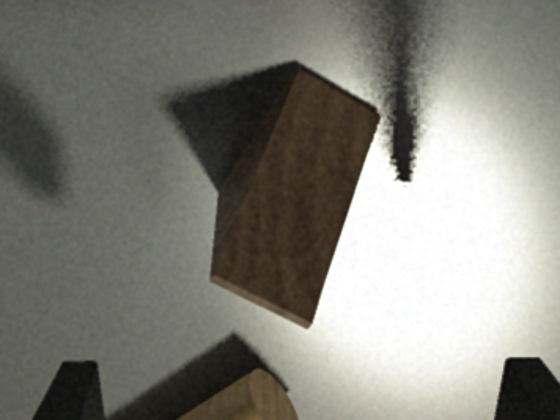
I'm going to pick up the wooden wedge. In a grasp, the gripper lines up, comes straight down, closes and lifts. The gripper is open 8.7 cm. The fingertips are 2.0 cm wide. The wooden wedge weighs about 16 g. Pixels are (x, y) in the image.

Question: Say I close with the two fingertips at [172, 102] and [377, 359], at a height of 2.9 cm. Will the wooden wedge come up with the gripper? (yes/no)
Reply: yes
